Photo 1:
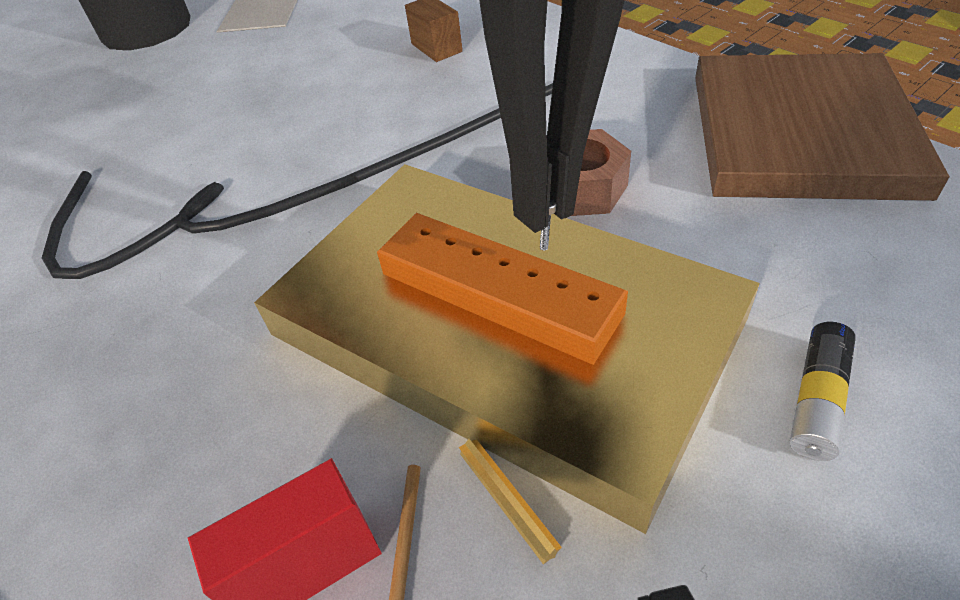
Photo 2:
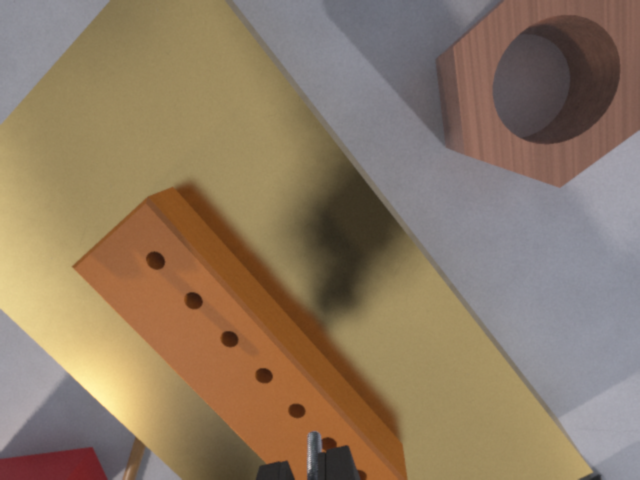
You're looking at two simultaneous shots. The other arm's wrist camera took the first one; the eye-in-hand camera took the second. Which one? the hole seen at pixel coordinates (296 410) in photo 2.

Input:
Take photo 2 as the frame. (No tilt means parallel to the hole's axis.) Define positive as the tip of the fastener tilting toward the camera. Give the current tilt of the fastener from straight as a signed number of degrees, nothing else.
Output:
-3
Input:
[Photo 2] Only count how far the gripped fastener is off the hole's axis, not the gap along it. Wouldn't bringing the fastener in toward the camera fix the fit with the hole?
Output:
No
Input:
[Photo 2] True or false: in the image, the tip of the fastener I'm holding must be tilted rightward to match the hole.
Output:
True
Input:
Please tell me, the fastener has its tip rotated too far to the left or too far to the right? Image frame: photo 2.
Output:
Too far to the left.
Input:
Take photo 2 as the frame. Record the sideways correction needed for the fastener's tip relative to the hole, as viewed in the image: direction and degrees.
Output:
Right, 6°
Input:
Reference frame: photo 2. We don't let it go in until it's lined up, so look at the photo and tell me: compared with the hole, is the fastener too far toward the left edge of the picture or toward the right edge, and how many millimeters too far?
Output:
Toward the right edge, 5 mm
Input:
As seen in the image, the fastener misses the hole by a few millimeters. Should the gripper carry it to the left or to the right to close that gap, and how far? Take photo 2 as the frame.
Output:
To the left, 5 mm
